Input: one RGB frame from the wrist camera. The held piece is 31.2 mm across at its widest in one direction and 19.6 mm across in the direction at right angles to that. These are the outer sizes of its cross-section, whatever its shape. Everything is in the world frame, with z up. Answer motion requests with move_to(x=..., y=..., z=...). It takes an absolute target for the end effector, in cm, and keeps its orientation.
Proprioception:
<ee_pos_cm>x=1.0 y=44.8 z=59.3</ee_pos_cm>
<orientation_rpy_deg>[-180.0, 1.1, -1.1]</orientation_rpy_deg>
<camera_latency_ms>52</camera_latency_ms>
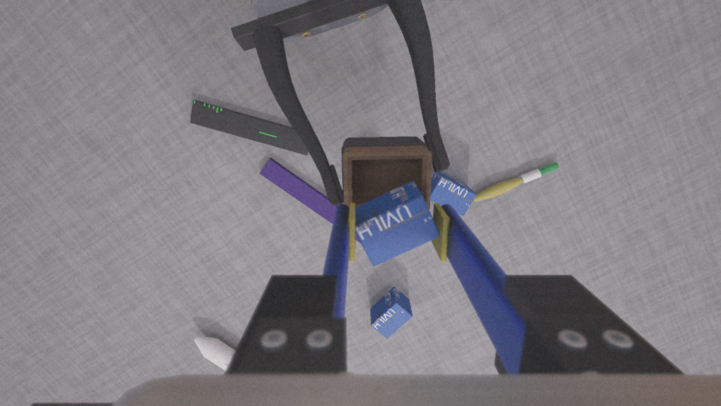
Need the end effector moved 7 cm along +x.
move_to(x=8.0, y=44.8, z=59.3)
